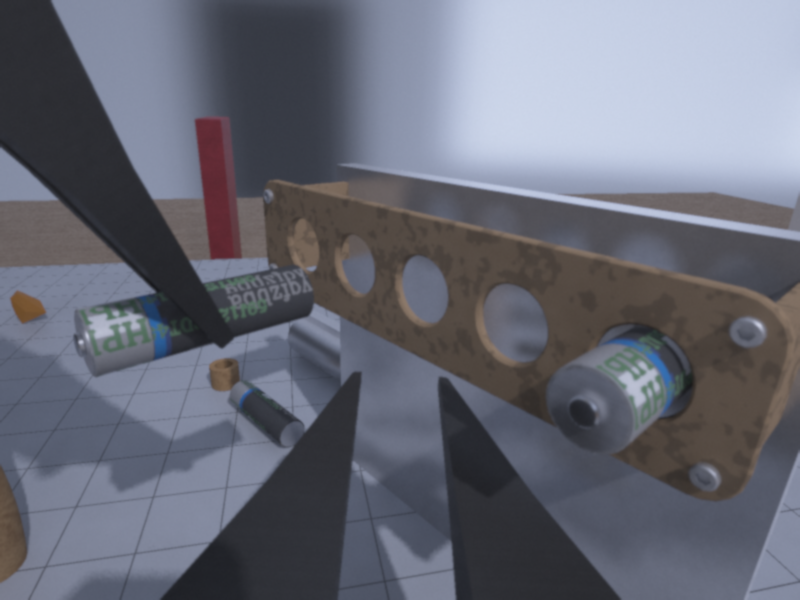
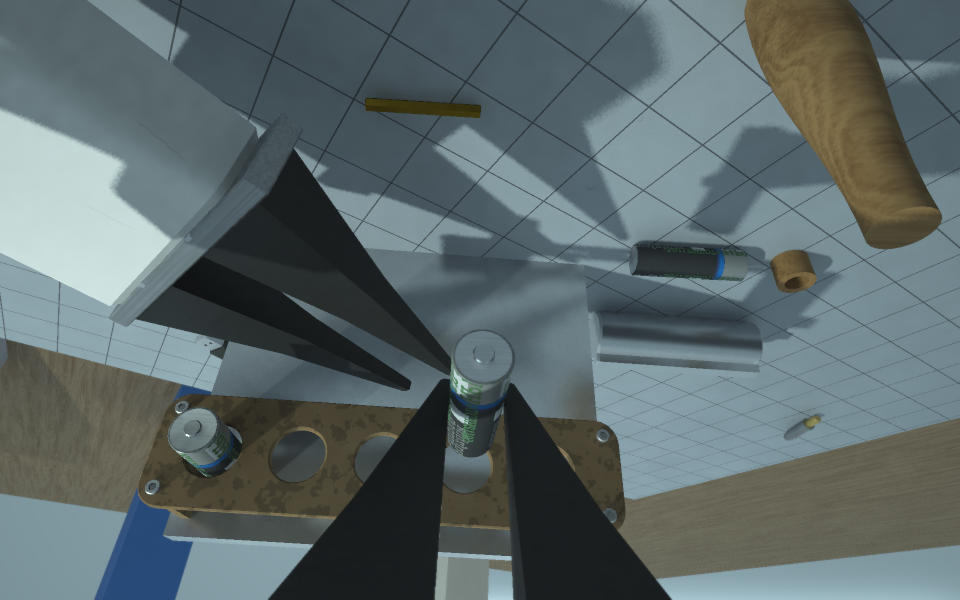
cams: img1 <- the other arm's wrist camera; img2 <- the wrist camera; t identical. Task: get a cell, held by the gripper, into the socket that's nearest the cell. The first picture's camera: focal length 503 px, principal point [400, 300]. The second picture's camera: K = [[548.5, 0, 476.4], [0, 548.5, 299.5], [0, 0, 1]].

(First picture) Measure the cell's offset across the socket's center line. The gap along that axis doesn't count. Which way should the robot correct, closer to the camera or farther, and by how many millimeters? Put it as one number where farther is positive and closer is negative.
-2 mm
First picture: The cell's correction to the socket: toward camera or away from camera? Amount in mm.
Toward camera, 2 mm.
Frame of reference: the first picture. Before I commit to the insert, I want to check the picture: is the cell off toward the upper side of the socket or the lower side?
It's off toward the lower side in the picture.
